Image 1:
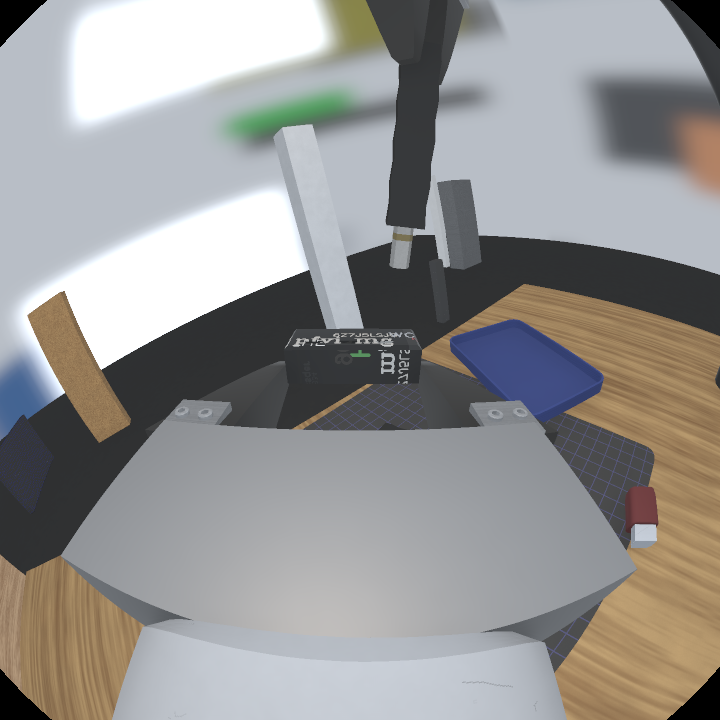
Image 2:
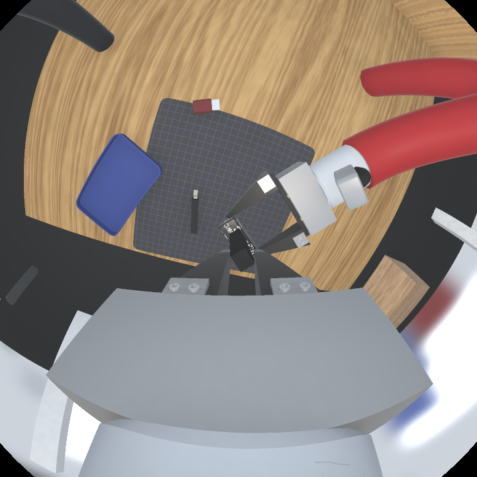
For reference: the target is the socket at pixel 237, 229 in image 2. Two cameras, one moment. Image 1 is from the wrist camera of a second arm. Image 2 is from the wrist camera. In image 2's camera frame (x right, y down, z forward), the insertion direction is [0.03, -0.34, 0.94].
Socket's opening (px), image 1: x=384, y=341
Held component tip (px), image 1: x=399, y=267
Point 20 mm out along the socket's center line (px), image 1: x=386, y=297
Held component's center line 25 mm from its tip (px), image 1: x=406, y=205
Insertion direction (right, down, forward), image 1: [0.00, 0.90, 0.43]
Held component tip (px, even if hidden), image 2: x=237, y=233
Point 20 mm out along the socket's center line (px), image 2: x=236, y=234
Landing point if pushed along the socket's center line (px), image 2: x=238, y=225
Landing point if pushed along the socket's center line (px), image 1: x=395, y=345

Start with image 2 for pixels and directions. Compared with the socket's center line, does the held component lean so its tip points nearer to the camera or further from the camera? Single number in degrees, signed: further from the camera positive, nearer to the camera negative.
8

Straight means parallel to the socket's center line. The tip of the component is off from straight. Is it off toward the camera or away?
away

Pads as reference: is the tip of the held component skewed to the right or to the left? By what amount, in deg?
5° left

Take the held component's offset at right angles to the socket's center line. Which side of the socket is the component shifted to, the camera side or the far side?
The camera side, 6.0 mm.

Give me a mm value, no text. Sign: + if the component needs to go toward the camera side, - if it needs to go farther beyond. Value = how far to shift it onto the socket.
-6.0
